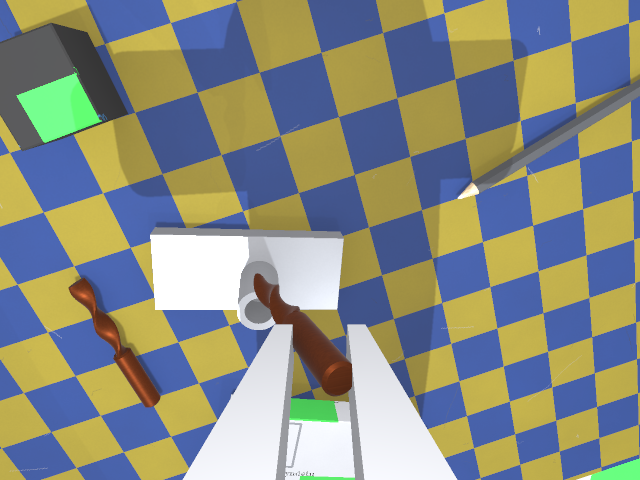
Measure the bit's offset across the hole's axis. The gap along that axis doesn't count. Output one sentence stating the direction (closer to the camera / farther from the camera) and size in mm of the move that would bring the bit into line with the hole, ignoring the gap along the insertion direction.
Move it 13.4 mm farther from the camera.

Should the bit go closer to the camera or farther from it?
Farther

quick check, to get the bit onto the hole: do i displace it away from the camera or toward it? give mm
away from the camera, 13.4 mm

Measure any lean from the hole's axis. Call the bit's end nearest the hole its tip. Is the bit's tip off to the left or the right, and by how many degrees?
The left, 14°

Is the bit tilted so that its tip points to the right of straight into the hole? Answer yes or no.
no

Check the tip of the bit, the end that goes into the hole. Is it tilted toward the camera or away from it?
Away from it

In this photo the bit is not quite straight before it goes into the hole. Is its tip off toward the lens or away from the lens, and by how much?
Away from the lens, 7°

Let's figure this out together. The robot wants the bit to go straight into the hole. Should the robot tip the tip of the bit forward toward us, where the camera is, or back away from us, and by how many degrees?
Forward toward us, 7 degrees.

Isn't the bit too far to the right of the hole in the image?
Yes

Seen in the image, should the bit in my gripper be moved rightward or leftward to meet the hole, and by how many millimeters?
Leftward, 0.8 mm

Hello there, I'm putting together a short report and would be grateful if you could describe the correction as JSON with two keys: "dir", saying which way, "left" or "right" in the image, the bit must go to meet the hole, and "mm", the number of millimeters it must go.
{"dir": "left", "mm": 0.8}
